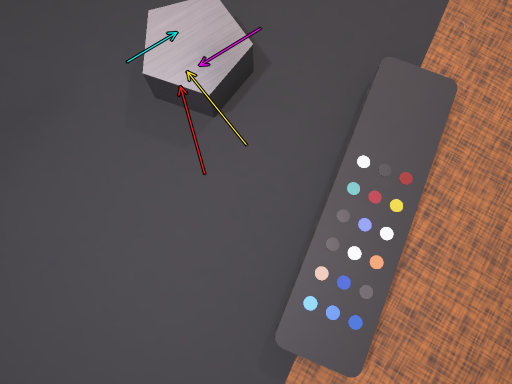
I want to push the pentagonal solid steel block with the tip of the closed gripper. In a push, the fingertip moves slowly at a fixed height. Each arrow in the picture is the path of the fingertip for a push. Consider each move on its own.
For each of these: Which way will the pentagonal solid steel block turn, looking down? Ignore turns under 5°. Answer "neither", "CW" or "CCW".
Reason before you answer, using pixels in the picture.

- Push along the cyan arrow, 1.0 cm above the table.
Center of mass: (197, 57)
Path: (127, 61) to (176, 32)
Looking along the push, its line passes 2.4 cm left of the center of mass.
Pushing on the left turns it clockwise.
Answer: CW

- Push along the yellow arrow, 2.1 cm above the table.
Center of mass: (197, 57)
Path: (246, 144) to (187, 71)
Looking along the push, its line passes 1.1 cm left of the center of mass.
Pushing on the left turns it clockwise.
Answer: CW
